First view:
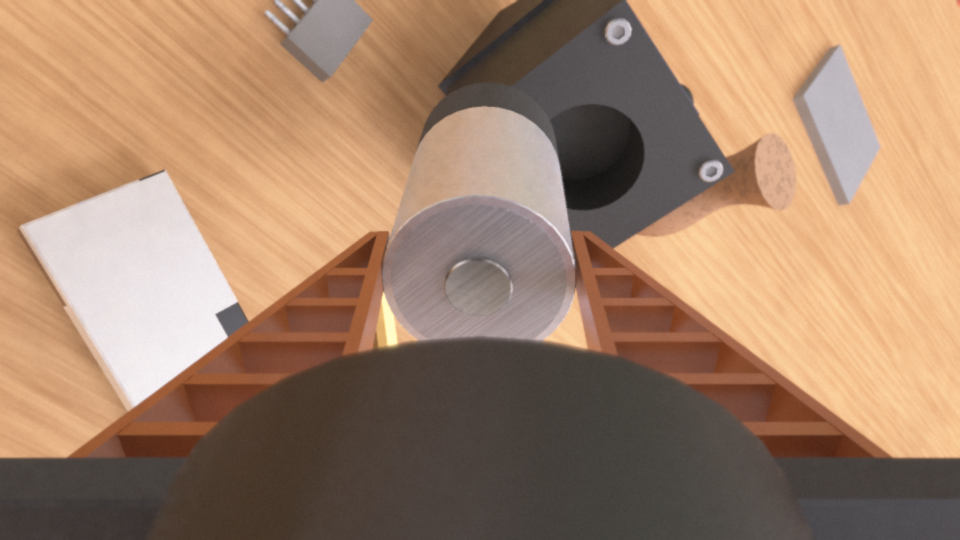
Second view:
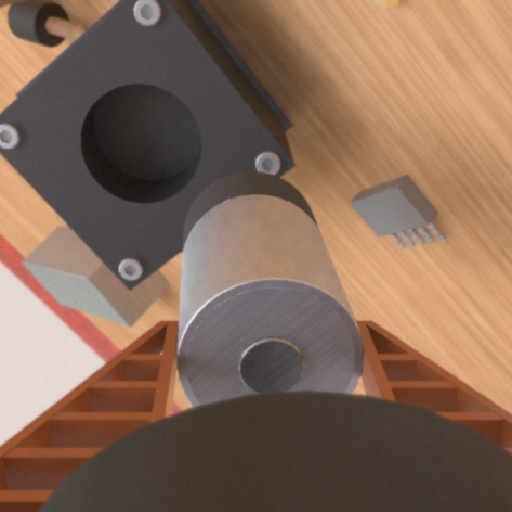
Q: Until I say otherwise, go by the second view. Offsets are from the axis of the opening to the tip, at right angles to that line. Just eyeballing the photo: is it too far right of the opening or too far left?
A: It's too far right.
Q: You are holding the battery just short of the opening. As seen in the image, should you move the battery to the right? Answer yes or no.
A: No
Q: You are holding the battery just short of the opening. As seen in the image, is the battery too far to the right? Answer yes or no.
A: Yes
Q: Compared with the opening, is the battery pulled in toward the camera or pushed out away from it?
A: Pushed out
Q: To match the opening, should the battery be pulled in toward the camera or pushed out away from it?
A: Pulled in
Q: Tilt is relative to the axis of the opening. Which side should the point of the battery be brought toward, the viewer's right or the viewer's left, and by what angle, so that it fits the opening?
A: The viewer's right, 2°
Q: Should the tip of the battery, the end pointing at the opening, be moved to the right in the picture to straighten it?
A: Yes
